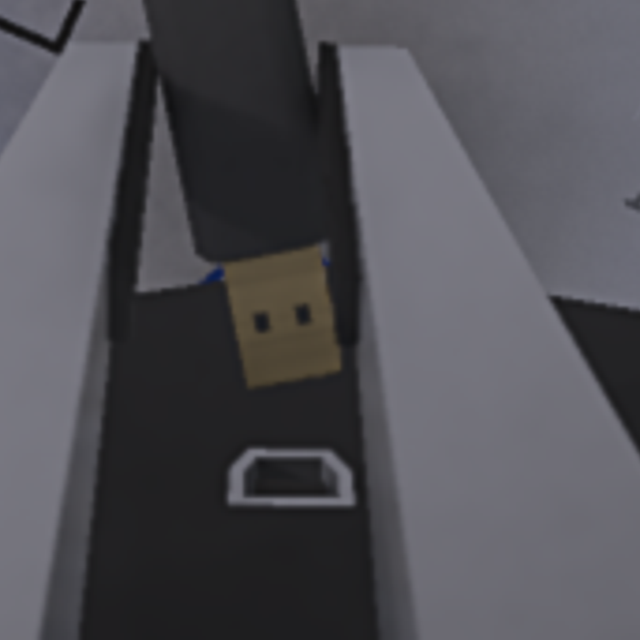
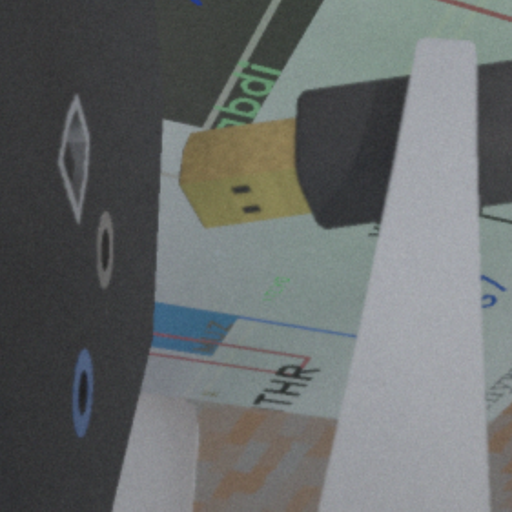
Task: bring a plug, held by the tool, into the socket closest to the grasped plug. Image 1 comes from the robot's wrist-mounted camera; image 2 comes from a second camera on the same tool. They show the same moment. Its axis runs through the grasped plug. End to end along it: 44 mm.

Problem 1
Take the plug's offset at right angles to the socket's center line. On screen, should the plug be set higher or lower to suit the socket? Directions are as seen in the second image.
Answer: higher
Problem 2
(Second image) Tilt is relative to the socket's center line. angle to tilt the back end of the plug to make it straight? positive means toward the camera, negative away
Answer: -10°
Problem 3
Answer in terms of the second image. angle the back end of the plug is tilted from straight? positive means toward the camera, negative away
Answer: +10°
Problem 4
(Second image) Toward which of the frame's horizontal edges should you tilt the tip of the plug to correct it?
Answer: Toward the top edge
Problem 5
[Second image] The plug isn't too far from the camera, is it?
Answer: No, it isn't.
